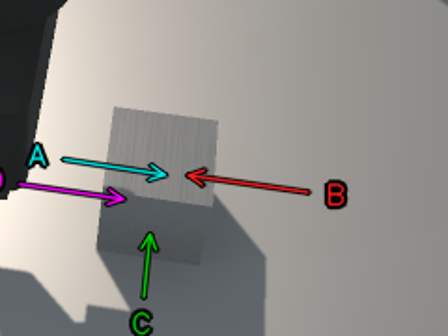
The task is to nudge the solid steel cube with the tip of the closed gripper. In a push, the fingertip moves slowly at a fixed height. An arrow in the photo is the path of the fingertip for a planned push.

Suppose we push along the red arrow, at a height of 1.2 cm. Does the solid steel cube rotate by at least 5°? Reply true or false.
true

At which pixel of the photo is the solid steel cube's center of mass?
(156, 185)

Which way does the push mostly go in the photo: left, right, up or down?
left

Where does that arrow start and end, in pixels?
From (308, 192) to (188, 175)
